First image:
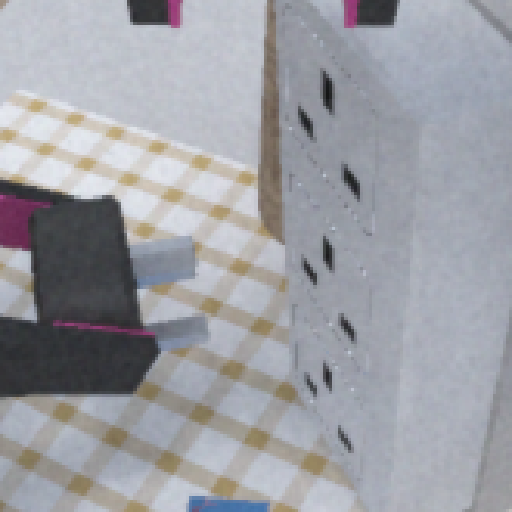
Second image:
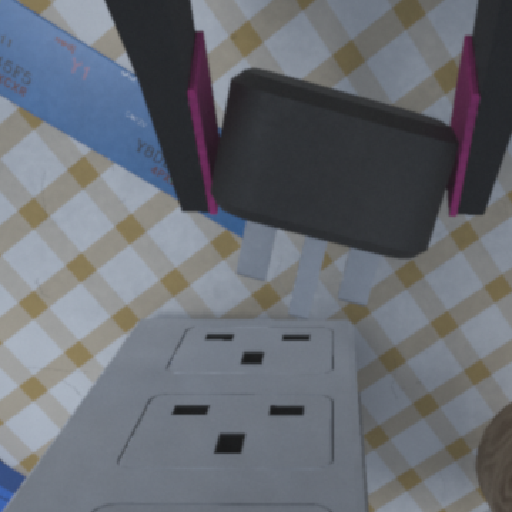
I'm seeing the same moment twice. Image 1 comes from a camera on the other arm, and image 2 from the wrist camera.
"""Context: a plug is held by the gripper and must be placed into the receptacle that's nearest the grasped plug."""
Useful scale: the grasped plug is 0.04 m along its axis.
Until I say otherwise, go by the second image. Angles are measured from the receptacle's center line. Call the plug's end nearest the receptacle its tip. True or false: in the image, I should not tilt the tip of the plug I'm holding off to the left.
True
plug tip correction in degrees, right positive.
14
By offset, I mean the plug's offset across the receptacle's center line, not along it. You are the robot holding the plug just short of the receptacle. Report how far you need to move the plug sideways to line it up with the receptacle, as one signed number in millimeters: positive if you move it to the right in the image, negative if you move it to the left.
-15 mm
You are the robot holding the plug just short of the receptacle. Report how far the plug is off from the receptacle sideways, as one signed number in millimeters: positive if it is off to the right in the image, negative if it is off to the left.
+15 mm
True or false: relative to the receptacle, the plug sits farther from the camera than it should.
False
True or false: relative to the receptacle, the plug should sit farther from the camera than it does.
True
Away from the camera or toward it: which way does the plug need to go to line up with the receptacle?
away
